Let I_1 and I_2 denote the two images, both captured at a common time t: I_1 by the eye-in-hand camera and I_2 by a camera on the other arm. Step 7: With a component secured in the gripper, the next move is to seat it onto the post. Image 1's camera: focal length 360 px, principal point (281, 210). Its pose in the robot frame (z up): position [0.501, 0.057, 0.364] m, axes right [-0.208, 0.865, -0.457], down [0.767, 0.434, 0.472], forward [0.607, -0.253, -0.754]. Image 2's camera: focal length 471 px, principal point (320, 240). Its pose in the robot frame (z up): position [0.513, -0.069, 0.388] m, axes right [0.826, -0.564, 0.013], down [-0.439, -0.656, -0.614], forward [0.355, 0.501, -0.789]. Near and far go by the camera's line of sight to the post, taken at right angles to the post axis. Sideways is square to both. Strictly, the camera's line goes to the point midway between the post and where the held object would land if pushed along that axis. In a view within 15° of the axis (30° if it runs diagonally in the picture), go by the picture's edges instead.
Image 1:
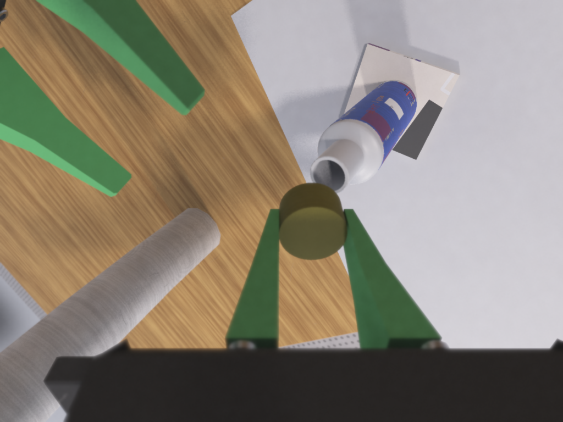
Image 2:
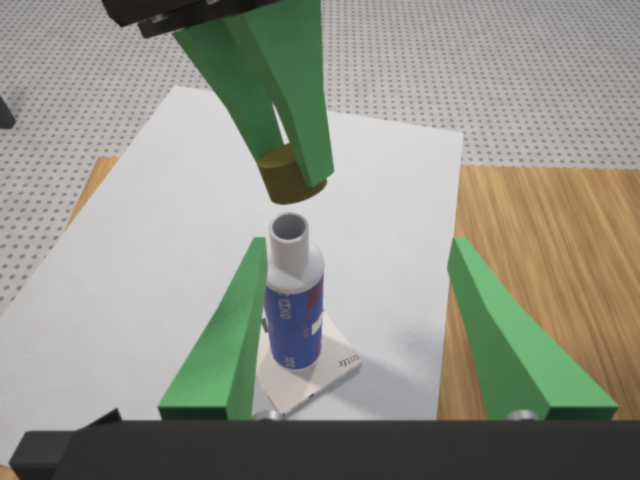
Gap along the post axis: 16.2 mm
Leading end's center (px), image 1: (310, 208)
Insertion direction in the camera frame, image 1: [0.46, -0.47, 0.75]

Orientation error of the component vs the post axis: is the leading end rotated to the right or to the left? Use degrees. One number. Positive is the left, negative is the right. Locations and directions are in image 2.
-16

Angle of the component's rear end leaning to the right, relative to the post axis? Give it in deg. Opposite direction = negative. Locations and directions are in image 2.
-16

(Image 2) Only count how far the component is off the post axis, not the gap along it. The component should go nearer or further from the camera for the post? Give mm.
Nearer, 3.8 mm.

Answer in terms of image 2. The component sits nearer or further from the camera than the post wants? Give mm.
Further, 3.8 mm.
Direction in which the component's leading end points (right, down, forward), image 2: [0.28, 0.83, 0.49]
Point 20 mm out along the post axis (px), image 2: (286, 190)
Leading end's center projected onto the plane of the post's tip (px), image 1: (326, 189)
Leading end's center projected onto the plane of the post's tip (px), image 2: (299, 218)

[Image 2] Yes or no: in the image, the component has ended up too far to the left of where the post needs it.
No

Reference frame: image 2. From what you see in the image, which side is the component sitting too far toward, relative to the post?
The right
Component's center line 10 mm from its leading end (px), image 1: (312, 226)
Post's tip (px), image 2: (288, 226)
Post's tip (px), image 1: (328, 175)
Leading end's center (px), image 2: (298, 189)
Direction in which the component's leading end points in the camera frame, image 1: [0.00, -0.58, 0.81]

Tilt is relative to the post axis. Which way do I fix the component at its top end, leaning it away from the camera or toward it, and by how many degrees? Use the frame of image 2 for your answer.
Toward the camera, 23°

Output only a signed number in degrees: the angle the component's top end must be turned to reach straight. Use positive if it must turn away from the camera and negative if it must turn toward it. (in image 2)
-23
